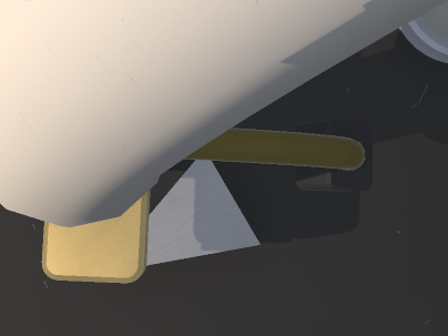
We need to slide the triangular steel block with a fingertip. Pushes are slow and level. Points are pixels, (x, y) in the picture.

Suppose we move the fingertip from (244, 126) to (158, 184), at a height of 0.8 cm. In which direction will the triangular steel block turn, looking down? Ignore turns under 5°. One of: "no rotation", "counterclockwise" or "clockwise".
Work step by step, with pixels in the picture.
In the picture, it goes mostly left.
The center of mass is at (188, 222).
The push's line passes above the center of mass.
Pushing left, above the center of mass, turns it counterclockwise.
Answer: counterclockwise
